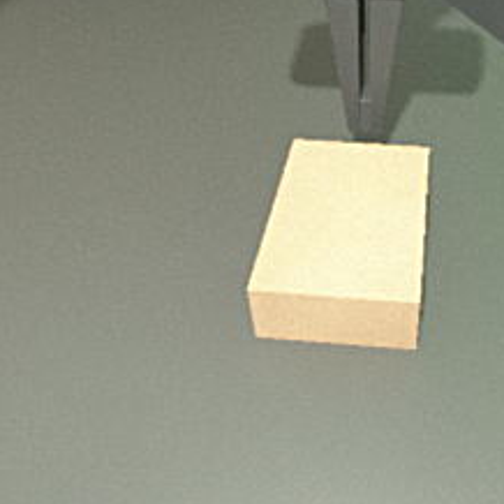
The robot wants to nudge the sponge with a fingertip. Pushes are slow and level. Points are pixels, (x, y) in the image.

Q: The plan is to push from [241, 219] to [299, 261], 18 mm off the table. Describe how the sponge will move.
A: It slides, and turns counterclockwise by about 20° (seen from above).
